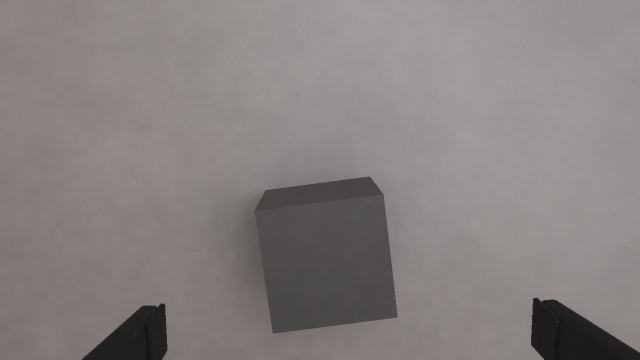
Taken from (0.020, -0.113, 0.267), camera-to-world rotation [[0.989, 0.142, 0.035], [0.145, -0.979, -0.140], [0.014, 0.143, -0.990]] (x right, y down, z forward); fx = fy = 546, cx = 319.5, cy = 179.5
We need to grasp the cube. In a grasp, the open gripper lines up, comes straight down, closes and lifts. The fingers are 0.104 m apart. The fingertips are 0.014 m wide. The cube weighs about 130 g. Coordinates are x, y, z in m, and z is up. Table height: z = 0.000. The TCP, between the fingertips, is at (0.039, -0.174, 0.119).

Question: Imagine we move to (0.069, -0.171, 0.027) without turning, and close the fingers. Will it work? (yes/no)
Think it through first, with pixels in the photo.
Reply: Open fingertips: (287, 246) and (516, 243)
Their height above the table: 0.027 m
Way in: a finger hits the cube at (284, 277).
Answer: no

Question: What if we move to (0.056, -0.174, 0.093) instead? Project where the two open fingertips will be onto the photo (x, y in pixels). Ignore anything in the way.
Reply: (238, 301) and (549, 296)

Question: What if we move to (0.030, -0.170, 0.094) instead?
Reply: (159, 279) and (474, 274)

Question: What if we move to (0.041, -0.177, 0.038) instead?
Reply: (220, 255) and (459, 252)

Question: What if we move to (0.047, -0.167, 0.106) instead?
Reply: (205, 291) and (543, 286)

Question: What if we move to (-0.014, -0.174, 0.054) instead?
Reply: (76, 241) and (337, 238)
